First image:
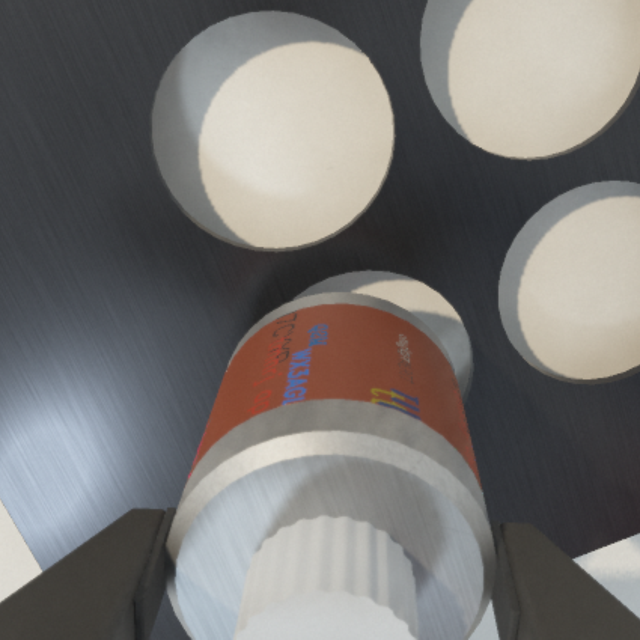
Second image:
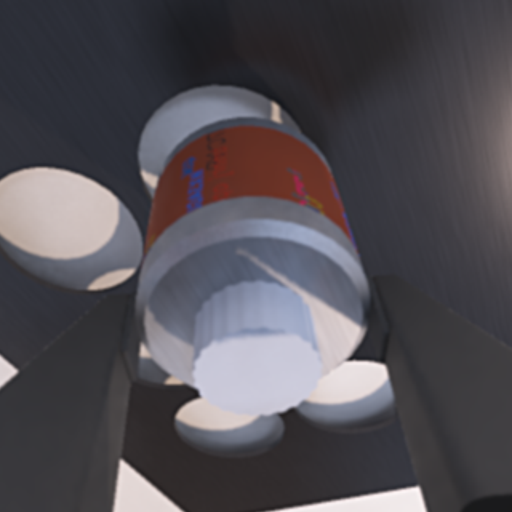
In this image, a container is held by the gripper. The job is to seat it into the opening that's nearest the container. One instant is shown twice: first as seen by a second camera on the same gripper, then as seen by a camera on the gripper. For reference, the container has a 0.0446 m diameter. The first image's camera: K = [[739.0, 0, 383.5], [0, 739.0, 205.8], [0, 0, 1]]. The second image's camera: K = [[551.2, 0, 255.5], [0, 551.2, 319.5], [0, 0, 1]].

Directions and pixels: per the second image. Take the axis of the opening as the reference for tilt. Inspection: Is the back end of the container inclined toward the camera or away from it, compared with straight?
The back end is inclined 4.0° toward the camera.
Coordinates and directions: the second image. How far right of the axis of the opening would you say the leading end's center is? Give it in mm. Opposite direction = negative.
+6
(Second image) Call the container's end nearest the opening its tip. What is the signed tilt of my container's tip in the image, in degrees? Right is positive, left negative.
-5.1°
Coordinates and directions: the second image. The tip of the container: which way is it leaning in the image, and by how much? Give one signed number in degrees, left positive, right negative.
5.1°
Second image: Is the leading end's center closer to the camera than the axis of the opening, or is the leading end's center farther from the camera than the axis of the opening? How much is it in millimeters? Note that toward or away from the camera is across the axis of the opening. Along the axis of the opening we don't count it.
0 mm
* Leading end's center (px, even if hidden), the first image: (341,394)
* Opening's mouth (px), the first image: (366,374)
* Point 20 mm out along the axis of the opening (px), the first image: (377,425)
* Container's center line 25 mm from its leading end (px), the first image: (336,478)
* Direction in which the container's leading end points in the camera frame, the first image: [-0.02, -0.30, 0.95]
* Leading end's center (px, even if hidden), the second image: (245,201)
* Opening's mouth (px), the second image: (224,173)
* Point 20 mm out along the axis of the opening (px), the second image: (217,216)
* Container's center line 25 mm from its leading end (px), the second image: (249,259)
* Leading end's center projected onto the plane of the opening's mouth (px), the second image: (247,178)
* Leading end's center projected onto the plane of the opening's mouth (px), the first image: (337,367)
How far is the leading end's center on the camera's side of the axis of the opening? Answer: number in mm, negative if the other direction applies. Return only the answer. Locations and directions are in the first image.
+3
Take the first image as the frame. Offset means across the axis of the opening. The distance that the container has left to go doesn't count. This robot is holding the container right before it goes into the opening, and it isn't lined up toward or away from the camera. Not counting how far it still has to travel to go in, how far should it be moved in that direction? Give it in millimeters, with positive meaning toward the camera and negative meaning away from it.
-3 mm
